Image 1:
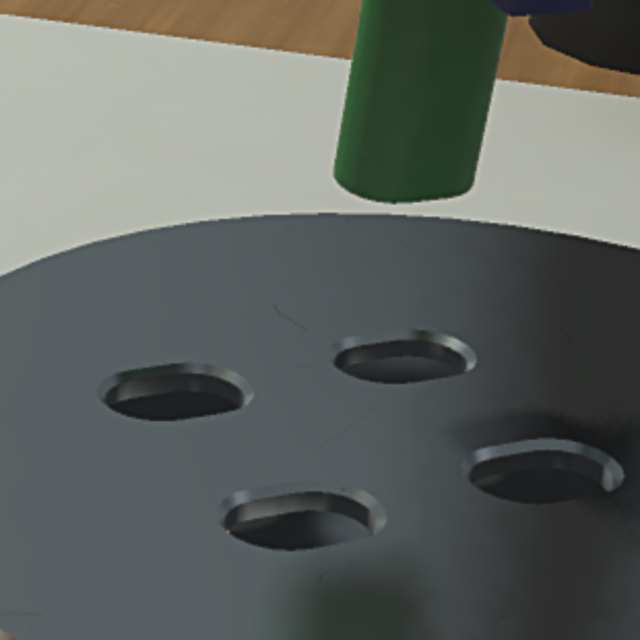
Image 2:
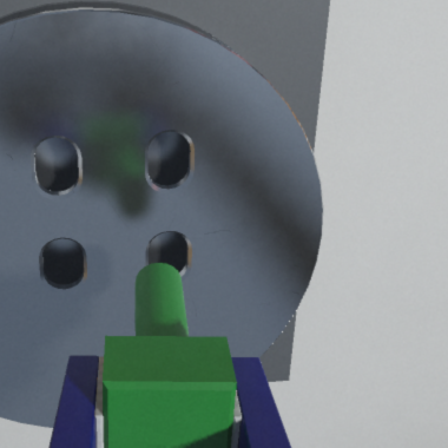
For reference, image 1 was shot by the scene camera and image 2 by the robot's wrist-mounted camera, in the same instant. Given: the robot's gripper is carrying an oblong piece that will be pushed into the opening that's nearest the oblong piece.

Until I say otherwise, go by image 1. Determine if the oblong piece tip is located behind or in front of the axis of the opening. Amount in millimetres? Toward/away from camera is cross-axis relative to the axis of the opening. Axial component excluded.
in front, 10.3 mm
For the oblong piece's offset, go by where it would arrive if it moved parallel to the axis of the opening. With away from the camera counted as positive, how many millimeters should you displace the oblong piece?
10.3 mm
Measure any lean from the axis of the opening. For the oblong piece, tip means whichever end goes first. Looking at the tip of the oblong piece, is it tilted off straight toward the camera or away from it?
Away
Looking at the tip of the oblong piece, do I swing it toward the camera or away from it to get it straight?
Toward
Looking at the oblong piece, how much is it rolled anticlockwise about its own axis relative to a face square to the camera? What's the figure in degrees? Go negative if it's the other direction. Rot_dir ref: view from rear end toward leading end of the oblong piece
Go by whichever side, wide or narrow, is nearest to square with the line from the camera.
34
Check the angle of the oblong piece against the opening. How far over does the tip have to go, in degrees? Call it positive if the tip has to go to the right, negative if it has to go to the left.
+3°
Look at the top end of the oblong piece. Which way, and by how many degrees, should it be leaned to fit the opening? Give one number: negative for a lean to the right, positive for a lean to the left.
+3°
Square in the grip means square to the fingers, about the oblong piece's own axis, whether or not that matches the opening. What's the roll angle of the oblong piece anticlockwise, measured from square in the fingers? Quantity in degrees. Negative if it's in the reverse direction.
0
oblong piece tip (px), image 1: (403, 177)
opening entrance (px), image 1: (402, 356)
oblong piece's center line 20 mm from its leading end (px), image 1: (433, 17)
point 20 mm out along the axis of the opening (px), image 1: (421, 208)
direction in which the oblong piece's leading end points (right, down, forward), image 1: [-0.10, 0.82, 0.56]
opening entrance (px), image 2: (168, 259)
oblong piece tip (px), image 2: (158, 291)
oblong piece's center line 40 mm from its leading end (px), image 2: (166, 410)
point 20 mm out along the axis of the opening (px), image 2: (180, 298)
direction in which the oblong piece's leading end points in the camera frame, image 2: [0.02, -0.39, 0.92]
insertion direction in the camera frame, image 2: [-0.09, -0.39, 0.92]
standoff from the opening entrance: 27.6 mm
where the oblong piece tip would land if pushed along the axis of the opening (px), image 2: (144, 238)
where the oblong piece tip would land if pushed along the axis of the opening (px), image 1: (377, 389)
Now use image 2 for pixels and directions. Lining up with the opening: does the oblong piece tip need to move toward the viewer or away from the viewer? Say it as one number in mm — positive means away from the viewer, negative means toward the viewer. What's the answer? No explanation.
9.3
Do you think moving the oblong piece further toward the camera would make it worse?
Yes
